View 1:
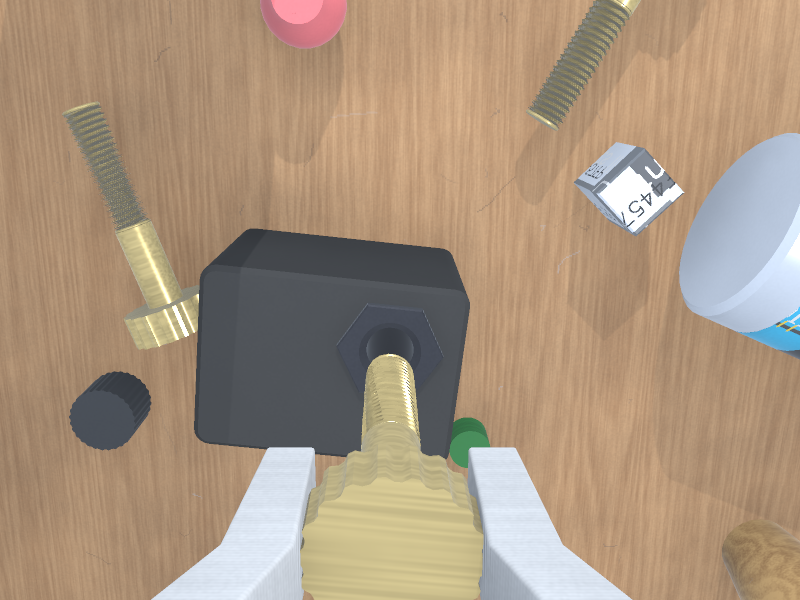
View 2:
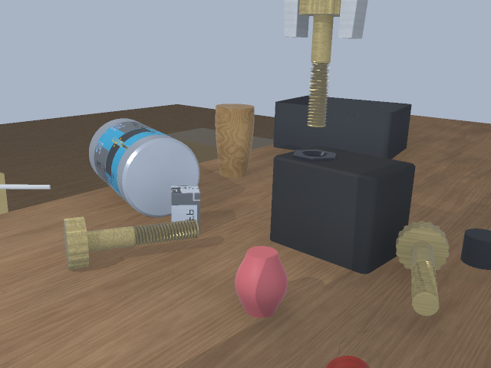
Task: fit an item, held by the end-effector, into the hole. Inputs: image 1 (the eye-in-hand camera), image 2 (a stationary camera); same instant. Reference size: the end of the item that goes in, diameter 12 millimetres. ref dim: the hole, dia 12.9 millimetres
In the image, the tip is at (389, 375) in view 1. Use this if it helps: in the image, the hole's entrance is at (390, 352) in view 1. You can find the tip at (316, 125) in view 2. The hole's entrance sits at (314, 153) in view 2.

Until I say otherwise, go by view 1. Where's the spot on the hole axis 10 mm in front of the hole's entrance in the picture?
(389, 365)
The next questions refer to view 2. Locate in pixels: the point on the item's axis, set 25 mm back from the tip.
(319, 84)
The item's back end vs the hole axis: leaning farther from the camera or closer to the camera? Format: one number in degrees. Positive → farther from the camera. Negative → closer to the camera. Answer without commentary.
1
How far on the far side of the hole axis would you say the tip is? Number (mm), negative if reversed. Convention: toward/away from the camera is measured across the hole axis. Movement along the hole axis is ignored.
-0.3
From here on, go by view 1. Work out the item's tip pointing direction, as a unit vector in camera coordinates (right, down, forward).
[-0.01, -0.28, 0.96]
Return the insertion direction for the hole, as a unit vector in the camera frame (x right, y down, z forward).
[0.00, -0.28, 0.96]
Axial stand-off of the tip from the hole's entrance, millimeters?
17.7 mm
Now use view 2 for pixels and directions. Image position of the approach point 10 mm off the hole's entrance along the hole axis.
(315, 138)
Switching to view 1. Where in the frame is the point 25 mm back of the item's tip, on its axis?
(390, 418)
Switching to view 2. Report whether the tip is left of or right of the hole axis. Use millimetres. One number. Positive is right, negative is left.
-0.1
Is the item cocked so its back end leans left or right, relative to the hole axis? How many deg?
0 deg
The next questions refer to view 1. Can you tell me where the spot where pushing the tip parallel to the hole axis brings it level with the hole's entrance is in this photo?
(390, 351)
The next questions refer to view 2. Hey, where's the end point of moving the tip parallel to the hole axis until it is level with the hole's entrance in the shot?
(314, 153)
